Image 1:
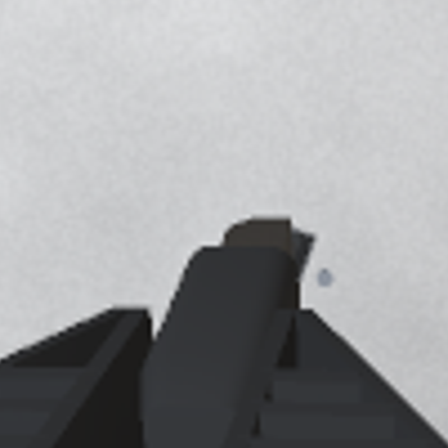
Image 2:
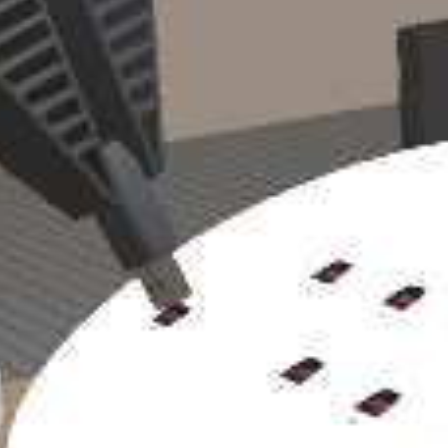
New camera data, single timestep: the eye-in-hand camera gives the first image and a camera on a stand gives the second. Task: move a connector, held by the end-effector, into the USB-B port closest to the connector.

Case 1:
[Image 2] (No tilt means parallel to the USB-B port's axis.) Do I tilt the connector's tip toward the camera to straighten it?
No.

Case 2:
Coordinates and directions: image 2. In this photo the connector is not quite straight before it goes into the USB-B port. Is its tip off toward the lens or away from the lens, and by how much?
Toward the lens, 16°

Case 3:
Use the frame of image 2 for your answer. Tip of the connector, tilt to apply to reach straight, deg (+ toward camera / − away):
-16°

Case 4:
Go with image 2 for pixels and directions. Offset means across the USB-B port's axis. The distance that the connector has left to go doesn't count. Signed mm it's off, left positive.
-2 mm

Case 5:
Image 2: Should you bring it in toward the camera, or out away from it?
Out away from it

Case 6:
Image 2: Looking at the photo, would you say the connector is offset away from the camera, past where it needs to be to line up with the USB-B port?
No

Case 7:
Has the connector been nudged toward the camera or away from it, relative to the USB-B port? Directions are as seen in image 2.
Toward it
